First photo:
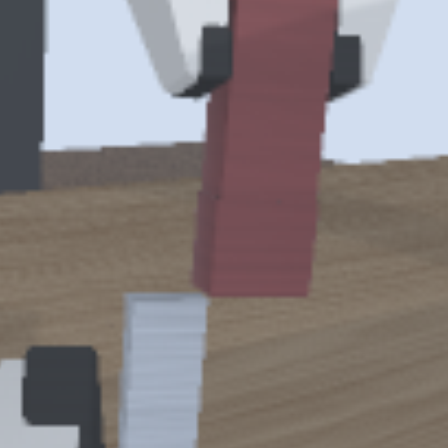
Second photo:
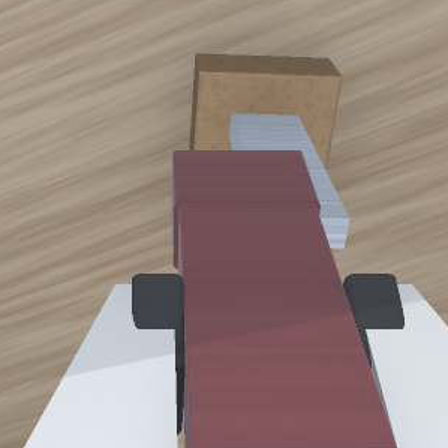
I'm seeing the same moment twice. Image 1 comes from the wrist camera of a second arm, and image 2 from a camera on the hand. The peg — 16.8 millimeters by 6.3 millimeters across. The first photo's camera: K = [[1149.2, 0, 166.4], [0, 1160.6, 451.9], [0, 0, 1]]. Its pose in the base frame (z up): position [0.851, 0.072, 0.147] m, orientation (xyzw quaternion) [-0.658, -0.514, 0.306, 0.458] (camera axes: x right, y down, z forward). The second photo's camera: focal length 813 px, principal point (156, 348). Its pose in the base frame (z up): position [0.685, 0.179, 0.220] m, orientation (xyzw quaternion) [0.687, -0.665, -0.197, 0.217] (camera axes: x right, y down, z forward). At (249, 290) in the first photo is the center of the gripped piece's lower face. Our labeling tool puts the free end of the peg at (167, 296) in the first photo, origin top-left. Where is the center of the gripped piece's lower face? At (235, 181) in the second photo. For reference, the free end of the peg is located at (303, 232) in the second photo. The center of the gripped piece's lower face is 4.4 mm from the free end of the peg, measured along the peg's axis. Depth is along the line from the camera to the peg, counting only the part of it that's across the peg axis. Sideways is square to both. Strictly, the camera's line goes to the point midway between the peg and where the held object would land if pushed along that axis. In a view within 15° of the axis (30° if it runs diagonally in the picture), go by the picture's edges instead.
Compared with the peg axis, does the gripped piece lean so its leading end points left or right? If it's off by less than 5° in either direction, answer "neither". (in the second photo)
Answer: neither
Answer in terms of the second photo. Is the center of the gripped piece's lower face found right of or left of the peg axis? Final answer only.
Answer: left
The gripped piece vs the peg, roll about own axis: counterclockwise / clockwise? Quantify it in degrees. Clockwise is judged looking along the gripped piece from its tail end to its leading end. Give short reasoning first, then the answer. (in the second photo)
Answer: Across its leading end, its midline runs from (171, 181) to (299, 181)
Matched to the peg, that would run from (171, 179) to (299, 184)
So it's rolled about 2° counterclockwise
=> 2° counterclockwise
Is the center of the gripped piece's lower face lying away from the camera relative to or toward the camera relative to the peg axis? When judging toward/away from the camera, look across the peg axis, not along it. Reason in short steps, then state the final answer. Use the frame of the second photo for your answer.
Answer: The second photo: leading end at (235, 181), peg at (303, 232)
The first photo: leading end at (249, 290), peg at (167, 296)
Let g be the gap along the axis, d the offset away from the second photo's camera, and s the offset to the right in the second photo
s ≈ -8.9 mm
In the second photo it looks -12.8 mm out along the axis: 0.47 g + 0.88 d + 0.05 s = -12.8
In the first photo it looks 2.5 mm out along the axis: 0.96 g + 0.2 d - 0.17 s = 2.5
Solving: g = 4.4 mm, d = -16.4 mm
=> toward
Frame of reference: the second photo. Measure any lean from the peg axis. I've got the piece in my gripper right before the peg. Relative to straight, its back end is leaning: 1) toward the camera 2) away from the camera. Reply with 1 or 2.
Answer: 2
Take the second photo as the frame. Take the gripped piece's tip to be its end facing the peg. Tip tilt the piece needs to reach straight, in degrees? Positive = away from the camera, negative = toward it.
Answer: +3°
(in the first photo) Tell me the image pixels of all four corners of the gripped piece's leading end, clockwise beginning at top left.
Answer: (189, 284), (286, 284), (310, 296), (210, 297)
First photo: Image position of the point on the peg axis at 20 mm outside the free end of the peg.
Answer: (173, 204)
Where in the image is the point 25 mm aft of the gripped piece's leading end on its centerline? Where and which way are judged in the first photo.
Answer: (260, 168)
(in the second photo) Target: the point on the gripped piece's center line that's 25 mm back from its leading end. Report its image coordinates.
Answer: (248, 254)
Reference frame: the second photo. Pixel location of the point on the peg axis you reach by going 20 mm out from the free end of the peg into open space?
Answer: (322, 284)
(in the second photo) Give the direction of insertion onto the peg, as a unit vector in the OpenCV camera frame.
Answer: [-0.02, -0.56, 0.83]
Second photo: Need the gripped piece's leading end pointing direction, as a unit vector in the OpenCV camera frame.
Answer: [0.00, -0.61, 0.80]
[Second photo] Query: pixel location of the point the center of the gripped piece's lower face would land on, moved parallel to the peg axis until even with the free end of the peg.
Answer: (233, 172)
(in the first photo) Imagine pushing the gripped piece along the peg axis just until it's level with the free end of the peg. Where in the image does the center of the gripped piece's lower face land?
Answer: (247, 310)
